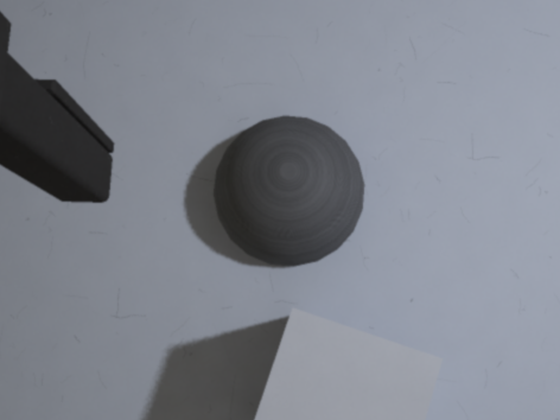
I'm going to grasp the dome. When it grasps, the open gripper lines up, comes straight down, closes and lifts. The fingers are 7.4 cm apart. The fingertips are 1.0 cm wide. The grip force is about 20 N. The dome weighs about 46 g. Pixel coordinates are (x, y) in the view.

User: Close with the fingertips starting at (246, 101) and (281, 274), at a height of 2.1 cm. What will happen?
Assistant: It slips out of the fingers as they lift.
